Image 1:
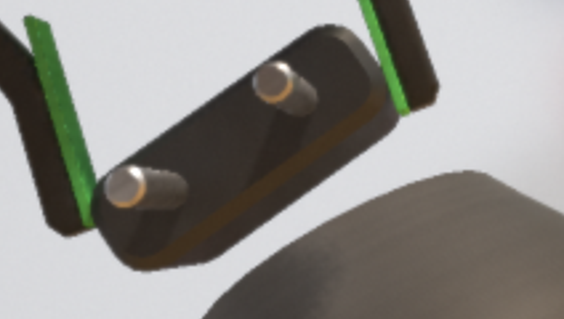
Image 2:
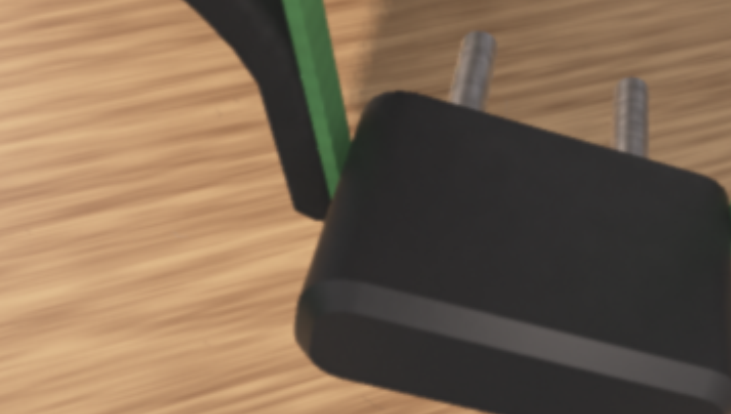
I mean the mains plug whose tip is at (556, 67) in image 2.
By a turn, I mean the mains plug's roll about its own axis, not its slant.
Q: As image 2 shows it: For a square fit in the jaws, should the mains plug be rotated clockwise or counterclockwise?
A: Counterclockwise
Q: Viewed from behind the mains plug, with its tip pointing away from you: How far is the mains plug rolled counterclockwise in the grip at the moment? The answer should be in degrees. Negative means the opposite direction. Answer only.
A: -16
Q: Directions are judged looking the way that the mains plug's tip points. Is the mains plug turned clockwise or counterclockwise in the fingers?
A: Clockwise
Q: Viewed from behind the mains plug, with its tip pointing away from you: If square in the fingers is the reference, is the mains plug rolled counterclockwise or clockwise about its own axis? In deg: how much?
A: Clockwise, 16°
